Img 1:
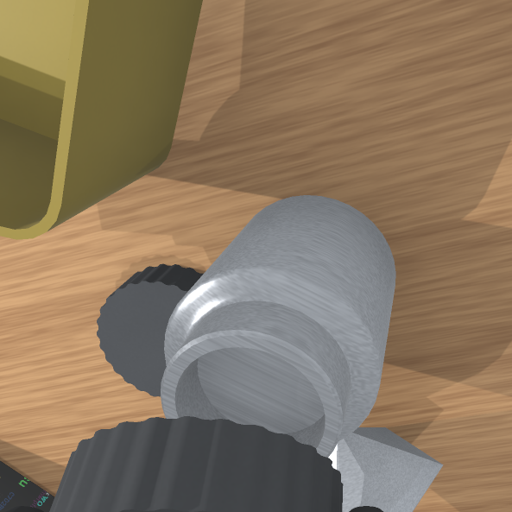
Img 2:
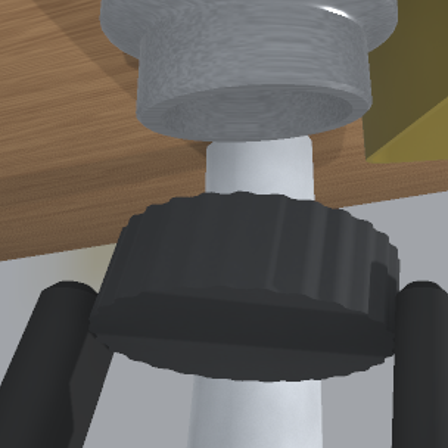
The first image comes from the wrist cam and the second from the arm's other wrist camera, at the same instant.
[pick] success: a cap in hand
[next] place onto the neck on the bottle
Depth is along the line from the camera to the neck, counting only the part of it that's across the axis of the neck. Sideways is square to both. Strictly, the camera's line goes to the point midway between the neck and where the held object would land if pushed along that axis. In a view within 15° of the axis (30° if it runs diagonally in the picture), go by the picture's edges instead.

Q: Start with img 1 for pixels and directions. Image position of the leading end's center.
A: [210, 482]
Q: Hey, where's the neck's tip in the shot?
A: [249, 413]
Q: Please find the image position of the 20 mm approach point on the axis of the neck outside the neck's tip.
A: [216, 483]
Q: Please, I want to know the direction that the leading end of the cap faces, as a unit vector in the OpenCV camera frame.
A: [0.00, -0.71, 0.70]
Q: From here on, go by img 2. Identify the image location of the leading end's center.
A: [264, 258]
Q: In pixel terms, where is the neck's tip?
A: [260, 117]
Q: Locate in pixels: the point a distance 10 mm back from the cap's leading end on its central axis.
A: [252, 320]
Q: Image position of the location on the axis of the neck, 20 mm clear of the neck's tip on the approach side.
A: [262, 233]
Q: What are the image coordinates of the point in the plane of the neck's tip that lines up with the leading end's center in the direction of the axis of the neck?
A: [262, 122]
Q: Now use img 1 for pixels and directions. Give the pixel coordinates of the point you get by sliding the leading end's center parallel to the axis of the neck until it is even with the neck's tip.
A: [250, 398]
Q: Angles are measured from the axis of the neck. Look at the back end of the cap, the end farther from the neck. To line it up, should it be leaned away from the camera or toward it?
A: Toward it
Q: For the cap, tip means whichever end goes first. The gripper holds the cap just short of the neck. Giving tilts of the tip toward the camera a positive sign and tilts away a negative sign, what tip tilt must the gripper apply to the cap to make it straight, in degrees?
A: -18°
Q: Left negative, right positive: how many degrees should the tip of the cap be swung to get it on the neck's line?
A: 15°
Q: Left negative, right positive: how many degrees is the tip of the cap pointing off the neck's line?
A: -15°
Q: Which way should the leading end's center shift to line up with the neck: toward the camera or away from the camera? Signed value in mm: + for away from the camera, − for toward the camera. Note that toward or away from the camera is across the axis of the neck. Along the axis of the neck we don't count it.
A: 4.0
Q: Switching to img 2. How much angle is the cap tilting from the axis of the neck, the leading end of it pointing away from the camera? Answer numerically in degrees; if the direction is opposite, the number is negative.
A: 20
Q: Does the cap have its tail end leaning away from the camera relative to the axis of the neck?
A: No
